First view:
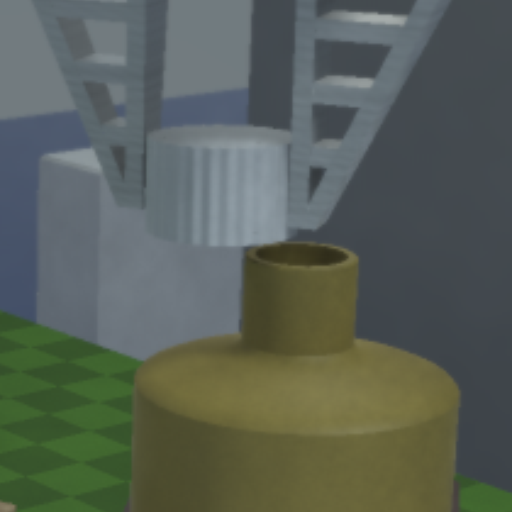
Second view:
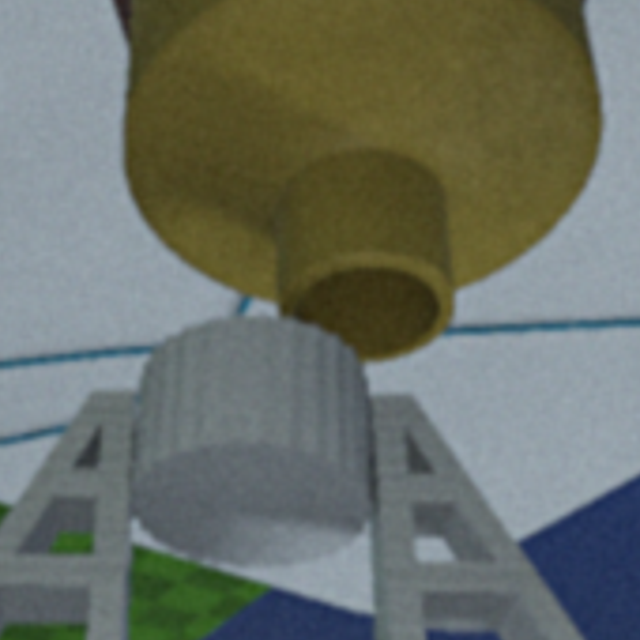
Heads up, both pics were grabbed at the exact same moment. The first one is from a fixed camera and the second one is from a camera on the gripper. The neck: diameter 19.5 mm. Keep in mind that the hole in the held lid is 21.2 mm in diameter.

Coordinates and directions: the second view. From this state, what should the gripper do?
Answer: Shift the held lid 1.3 cm to the right and 0.7 cm nearer to the camera. Then slide it straight on.
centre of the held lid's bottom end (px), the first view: [221, 230]
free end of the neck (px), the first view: [301, 254]
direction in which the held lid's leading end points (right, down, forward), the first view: [0.00, 0.97, 0.25]
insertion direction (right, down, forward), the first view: [-0.01, 0.96, 0.28]
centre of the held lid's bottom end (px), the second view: [254, 387]
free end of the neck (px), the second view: [366, 314]
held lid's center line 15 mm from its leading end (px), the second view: [250, 500]
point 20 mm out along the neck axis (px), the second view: [375, 469]
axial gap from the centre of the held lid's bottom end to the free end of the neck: 0.5 cm
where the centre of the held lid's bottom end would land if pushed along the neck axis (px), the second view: [254, 354]
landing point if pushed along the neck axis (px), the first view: [220, 257]
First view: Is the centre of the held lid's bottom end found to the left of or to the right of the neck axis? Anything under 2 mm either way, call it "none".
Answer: left
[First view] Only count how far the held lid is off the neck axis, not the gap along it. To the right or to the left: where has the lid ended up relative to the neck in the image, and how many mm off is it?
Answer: To the left, 14 mm
